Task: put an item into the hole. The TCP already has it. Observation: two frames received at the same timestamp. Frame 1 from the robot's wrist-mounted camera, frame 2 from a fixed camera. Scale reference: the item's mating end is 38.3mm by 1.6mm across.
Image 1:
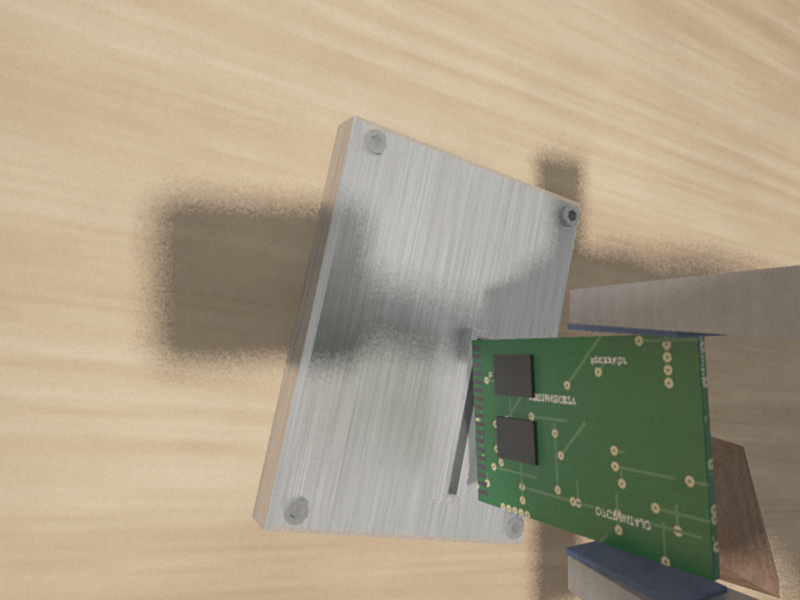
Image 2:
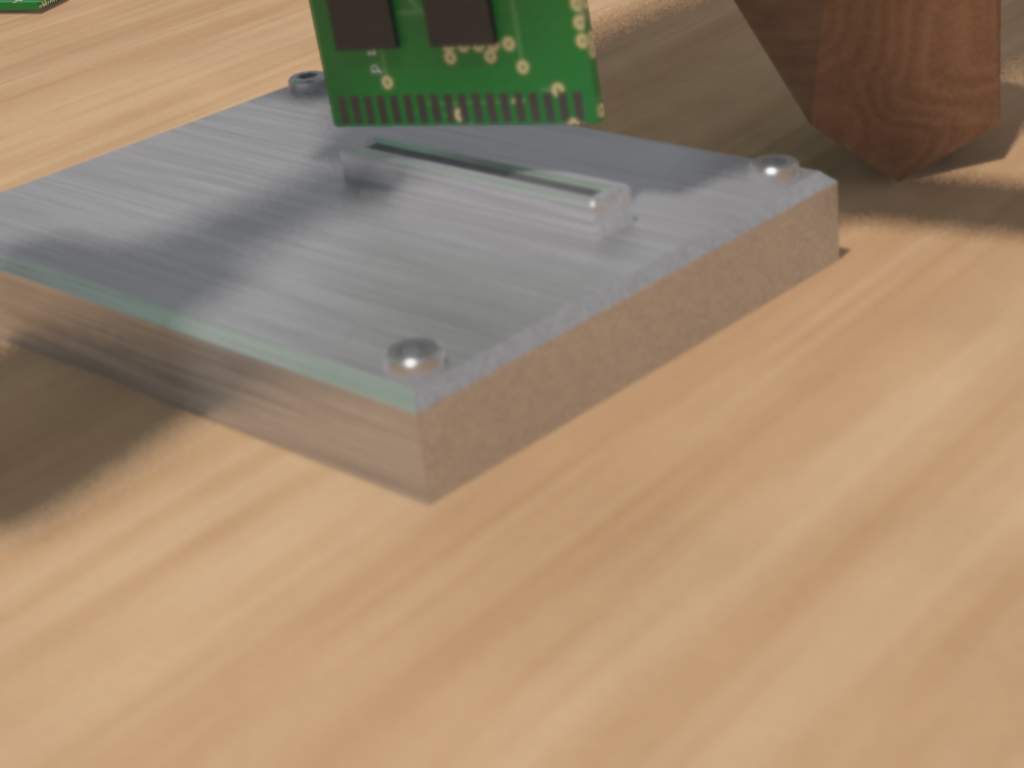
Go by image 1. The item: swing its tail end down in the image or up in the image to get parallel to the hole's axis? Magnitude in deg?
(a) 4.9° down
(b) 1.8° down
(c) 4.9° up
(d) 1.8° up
a

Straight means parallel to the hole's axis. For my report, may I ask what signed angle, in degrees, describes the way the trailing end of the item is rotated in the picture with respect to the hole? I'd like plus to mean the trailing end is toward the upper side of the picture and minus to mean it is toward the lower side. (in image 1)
+4.9°

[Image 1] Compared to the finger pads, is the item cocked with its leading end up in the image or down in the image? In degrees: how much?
down, 4.7°

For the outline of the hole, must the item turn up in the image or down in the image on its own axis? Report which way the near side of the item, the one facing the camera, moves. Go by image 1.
up

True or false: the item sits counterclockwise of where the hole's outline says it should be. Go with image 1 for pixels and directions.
True.

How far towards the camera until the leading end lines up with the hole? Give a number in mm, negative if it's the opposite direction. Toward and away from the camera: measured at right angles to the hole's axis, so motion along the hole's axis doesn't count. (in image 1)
-1
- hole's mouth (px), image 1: [468, 416]
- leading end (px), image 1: [477, 419]
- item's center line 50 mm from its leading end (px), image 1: [644, 445]
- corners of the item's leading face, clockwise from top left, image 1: [471, 340], [476, 340], [483, 499], [477, 500]
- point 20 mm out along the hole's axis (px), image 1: [518, 431]
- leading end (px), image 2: [464, 124]
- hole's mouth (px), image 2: [477, 164]
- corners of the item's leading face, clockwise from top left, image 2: [334, 127], [342, 123], [604, 120], [598, 124]
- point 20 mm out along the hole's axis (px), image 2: [458, 5]
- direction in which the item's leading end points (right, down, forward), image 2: [0.16, 0.91, 0.38]
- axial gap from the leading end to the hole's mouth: 6 mm
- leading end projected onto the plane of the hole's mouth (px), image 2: [469, 168]
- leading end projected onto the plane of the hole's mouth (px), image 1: [464, 415]

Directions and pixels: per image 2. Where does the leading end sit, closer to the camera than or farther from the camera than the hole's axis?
closer

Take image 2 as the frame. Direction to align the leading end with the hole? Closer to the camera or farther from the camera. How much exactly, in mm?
farther, 1 mm

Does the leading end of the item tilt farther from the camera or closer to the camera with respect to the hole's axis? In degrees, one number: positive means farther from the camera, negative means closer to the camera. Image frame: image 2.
-3.6
